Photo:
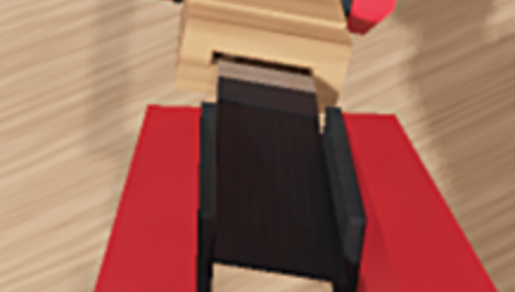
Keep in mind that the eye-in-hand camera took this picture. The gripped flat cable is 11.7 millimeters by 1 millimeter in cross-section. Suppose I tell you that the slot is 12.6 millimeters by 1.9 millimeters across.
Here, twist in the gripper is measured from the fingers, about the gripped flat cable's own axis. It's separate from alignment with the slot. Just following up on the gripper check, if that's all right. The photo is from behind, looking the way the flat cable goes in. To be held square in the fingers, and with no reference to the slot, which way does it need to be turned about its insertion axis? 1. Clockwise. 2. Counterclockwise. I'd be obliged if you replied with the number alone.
2
